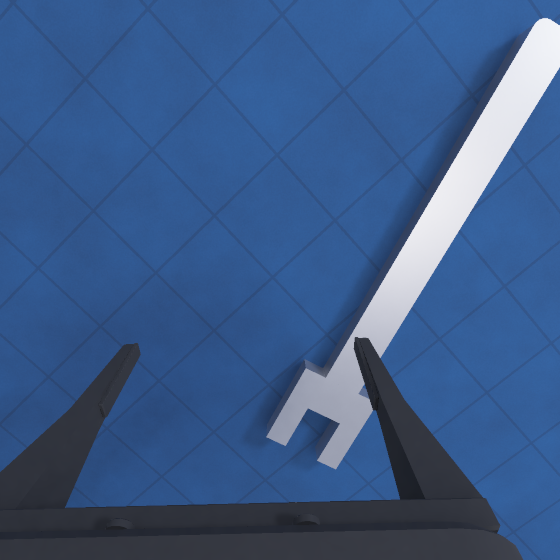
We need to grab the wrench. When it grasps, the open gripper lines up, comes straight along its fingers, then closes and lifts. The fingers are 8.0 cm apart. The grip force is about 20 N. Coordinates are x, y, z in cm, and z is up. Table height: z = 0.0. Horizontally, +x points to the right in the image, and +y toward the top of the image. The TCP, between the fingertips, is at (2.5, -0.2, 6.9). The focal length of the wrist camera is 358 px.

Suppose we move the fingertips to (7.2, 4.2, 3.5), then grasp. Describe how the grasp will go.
The fingers miss it, and close on air.

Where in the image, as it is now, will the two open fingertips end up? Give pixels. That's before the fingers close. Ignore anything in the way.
(267, 226) and (448, 220)

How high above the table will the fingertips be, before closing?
3.5 cm

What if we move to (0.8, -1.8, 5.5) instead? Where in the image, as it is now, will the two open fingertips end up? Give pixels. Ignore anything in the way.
(114, 372) and (304, 367)

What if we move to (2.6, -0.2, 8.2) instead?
(126, 363) and (364, 357)

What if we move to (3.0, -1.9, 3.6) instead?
(179, 356) and (348, 351)

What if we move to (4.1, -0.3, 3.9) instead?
(199, 325) and (375, 320)

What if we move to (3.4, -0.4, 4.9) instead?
(178, 335) and (364, 330)

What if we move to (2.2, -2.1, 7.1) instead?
(134, 398) and (345, 392)

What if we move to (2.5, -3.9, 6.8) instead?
(147, 435) and (348, 430)

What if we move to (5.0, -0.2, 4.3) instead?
(218, 325) and (398, 321)
